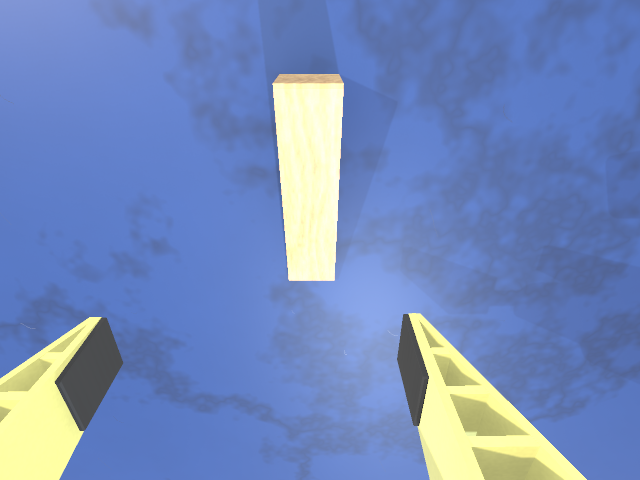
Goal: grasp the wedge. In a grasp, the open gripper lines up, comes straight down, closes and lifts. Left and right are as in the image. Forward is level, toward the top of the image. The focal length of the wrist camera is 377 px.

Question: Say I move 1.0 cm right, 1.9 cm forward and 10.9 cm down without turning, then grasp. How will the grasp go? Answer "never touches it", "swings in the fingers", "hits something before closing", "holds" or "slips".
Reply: holds
